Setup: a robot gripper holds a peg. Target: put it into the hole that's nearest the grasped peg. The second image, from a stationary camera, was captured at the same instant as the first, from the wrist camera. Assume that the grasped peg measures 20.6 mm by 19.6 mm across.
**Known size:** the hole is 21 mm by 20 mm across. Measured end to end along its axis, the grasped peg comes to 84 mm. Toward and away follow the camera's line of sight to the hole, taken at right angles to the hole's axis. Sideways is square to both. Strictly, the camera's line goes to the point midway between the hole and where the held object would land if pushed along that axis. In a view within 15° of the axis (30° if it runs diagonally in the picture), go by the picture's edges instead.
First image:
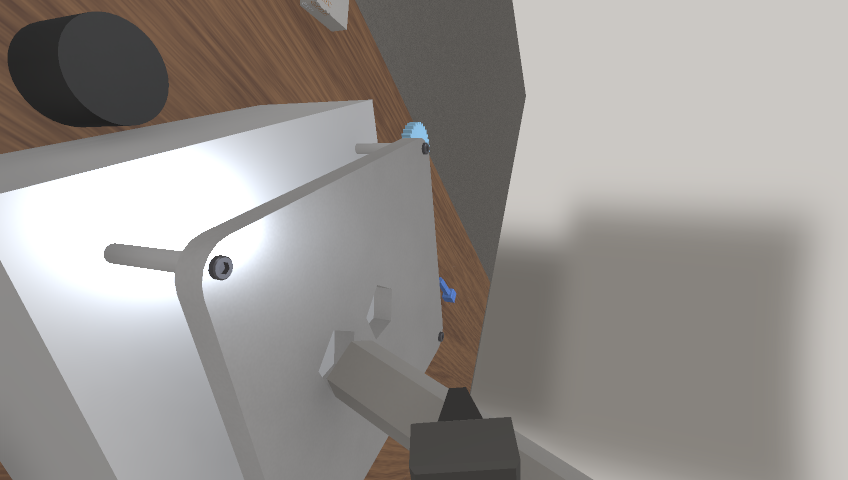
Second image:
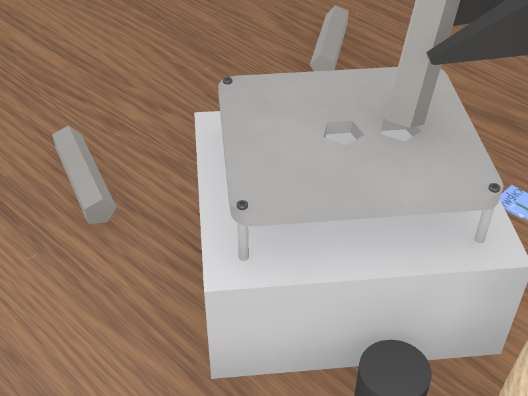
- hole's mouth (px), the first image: [339, 358]
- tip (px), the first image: [350, 365]
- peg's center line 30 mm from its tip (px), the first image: [427, 418]
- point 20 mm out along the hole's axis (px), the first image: [394, 370]
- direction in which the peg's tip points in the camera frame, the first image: [-0.82, -0.39, 0.41]
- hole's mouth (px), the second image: [399, 128]
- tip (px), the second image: [402, 119]
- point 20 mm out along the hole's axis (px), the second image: [404, 95]
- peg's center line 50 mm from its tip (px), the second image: [429, 22]
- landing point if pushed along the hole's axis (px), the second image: [401, 127]
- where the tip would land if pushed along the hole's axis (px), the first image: [337, 362]
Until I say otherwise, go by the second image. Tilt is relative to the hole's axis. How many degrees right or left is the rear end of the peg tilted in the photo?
6.0° right.
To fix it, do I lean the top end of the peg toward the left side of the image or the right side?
Left side
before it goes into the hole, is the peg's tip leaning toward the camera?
yes
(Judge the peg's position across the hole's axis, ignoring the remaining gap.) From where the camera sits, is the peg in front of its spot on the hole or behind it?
behind
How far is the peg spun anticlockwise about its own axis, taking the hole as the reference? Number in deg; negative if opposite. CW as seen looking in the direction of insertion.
2.0
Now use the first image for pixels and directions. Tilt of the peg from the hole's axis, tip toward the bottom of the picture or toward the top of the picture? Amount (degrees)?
up, 18.9 deg
